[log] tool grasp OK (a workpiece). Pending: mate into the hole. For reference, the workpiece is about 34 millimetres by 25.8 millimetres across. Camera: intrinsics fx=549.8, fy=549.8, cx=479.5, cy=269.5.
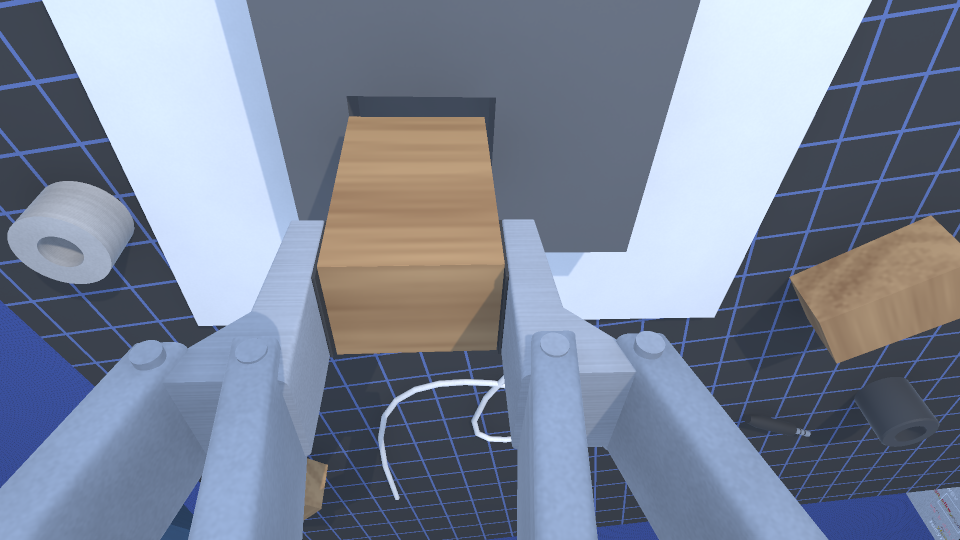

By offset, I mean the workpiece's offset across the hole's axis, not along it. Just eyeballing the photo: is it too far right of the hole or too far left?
It's too far left.
